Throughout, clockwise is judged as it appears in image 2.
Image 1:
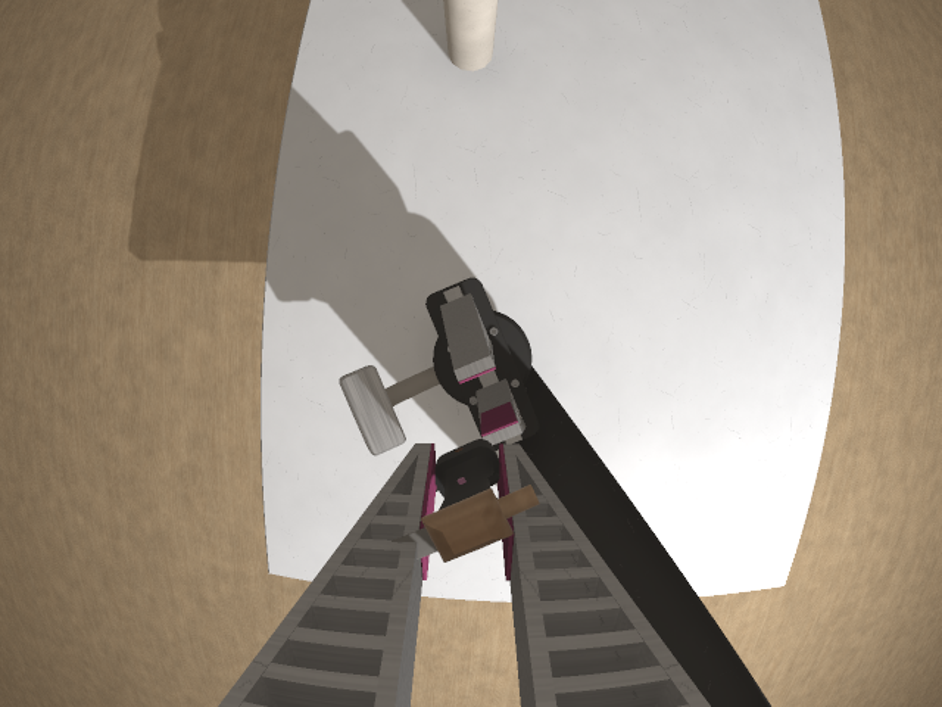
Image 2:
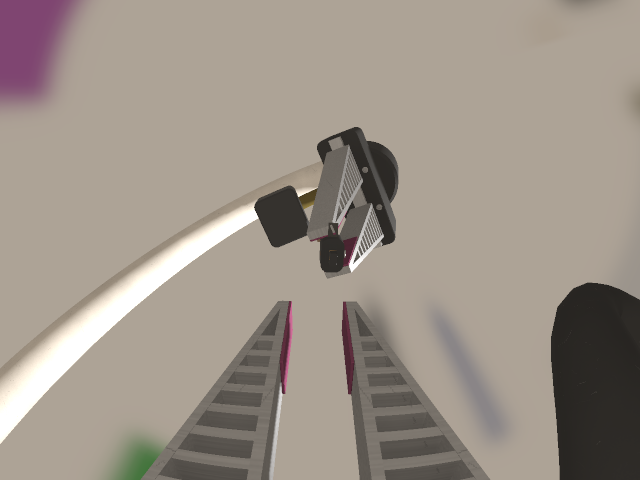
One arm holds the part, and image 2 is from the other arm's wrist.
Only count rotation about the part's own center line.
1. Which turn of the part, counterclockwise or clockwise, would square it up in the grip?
counterclockwise

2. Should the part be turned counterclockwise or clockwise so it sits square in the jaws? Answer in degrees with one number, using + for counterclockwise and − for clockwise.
25
